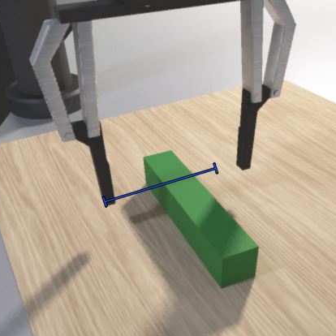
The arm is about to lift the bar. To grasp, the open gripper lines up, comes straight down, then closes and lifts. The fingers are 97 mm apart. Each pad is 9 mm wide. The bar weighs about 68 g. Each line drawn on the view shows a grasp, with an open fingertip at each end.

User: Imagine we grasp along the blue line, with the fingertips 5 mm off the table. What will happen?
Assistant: It's held firmly, and lifts cleanly.
